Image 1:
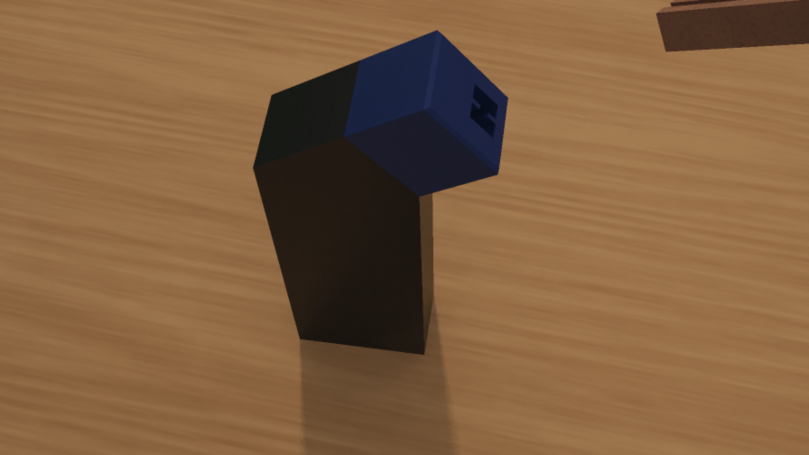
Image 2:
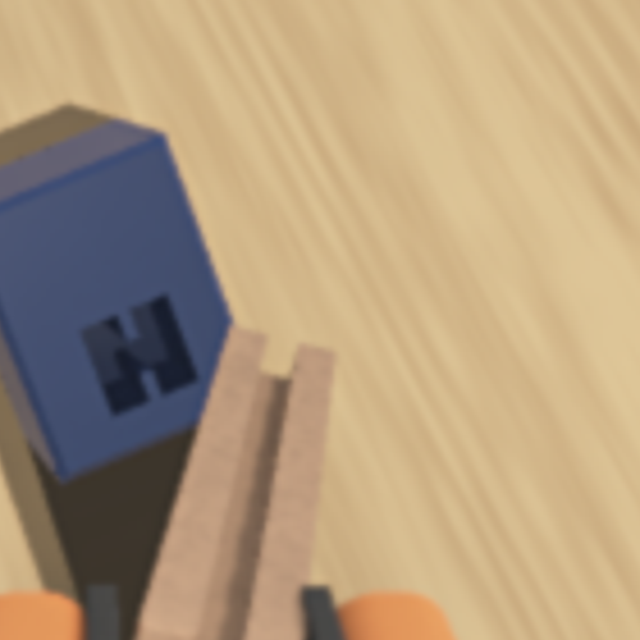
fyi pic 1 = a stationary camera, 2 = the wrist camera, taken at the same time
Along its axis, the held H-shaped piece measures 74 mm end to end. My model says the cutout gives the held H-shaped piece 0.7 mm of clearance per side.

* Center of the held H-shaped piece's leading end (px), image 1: (671, 24)
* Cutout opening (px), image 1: (484, 111)
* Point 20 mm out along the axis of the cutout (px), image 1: (548, 90)
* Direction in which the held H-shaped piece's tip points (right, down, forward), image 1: [-0.66, -0.07, 0.74]
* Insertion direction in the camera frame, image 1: [-0.77, 0.20, 0.60]
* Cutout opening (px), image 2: (139, 355)
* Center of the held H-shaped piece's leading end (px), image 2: (270, 388)
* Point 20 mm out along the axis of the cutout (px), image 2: (178, 386)
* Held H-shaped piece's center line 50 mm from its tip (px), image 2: (230, 578)
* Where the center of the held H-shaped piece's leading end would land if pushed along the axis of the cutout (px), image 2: (139, 300)
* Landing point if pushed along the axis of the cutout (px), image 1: (472, 92)
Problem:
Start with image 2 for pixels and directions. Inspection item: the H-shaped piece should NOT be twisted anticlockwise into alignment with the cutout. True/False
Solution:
False
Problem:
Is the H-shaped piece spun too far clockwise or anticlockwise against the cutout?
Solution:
clockwise
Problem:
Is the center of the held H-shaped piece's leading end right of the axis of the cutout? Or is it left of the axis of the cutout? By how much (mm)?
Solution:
Left, 0.1 mm
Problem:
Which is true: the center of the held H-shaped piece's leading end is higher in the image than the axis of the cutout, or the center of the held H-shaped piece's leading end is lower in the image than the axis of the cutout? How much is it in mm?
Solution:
Higher, 6.3 mm
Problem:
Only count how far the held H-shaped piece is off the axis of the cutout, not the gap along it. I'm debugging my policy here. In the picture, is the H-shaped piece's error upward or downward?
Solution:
Upward
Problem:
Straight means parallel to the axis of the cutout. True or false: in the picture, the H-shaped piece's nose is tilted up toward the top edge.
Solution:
True
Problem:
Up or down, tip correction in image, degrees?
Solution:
Down 4.9°
